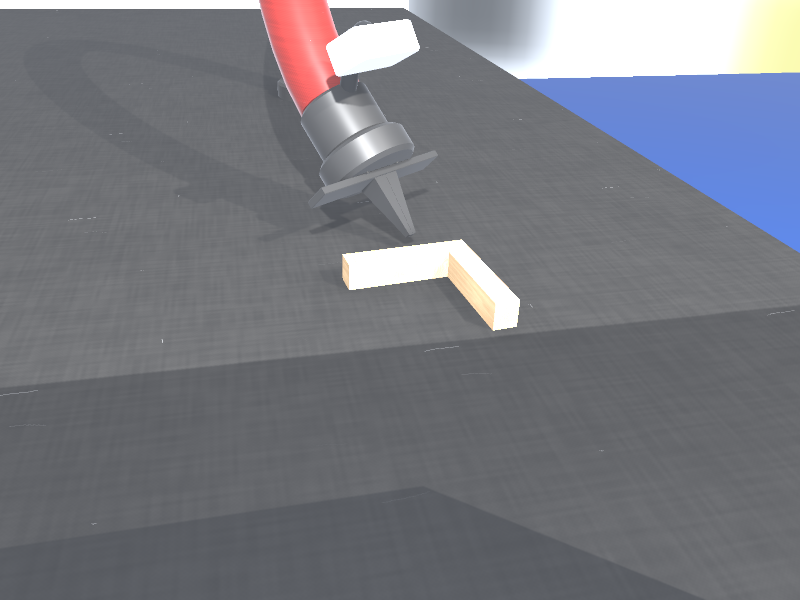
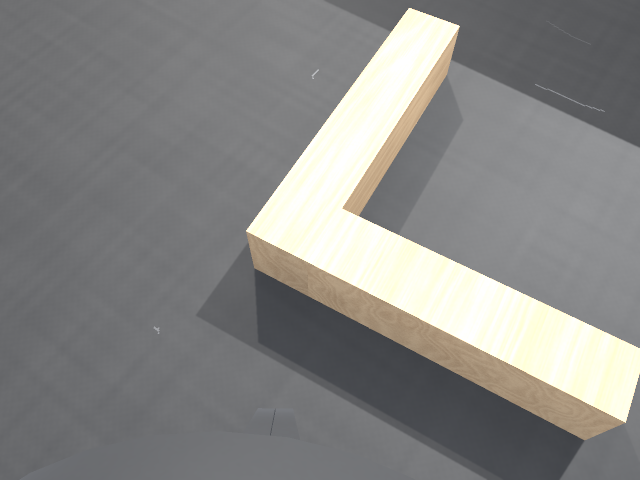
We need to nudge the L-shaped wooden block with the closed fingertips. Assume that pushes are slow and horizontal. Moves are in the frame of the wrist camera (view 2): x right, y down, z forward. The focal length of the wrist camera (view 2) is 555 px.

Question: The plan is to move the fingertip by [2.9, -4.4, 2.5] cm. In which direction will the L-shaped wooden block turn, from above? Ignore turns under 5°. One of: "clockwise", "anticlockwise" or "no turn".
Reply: no turn

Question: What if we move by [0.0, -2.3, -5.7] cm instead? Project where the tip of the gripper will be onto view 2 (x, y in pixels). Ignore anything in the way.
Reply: [238, 376]
